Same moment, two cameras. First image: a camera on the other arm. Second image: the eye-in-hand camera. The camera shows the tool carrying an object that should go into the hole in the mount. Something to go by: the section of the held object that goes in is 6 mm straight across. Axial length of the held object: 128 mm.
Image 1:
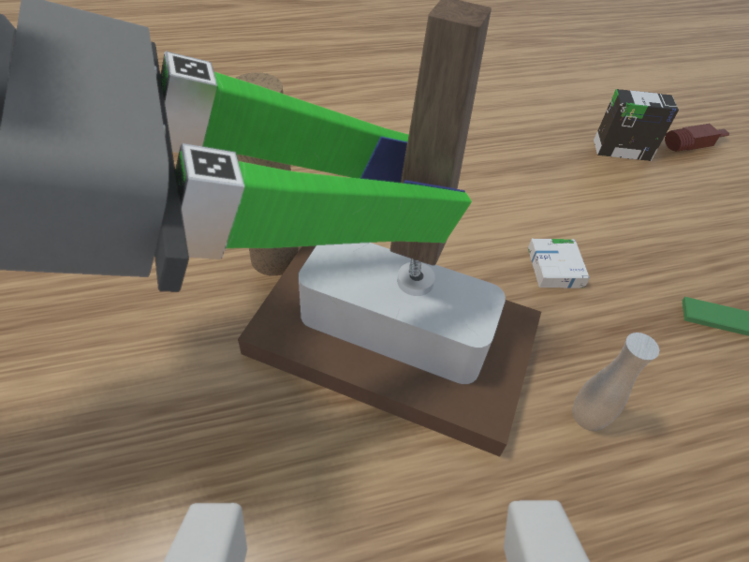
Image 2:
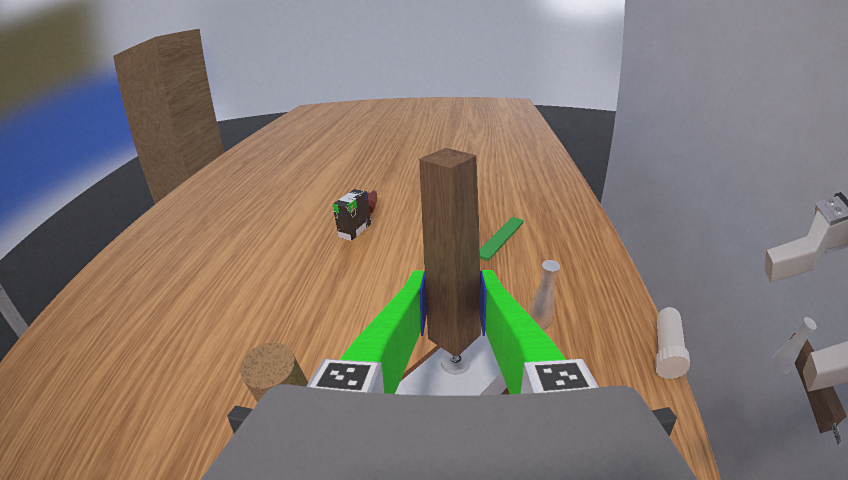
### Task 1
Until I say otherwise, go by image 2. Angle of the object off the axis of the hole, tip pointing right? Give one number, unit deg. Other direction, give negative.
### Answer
1

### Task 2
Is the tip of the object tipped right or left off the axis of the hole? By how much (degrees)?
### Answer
1° right

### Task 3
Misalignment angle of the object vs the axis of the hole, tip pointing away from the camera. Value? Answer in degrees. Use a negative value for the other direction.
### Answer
-1

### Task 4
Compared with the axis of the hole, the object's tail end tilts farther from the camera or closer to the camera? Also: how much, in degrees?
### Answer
1° farther
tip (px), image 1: (414, 272)
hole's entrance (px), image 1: (416, 275)
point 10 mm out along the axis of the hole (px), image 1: (419, 262)
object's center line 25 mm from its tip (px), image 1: (420, 236)
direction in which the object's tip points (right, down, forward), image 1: [-0.06, 0.66, 0.74]
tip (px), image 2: (454, 357)
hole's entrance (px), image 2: (455, 358)
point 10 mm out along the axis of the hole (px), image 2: (456, 348)
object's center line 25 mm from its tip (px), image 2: (454, 331)
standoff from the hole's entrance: 2.0 mm
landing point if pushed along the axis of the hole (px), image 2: (454, 359)
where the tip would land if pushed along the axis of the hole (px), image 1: (413, 275)
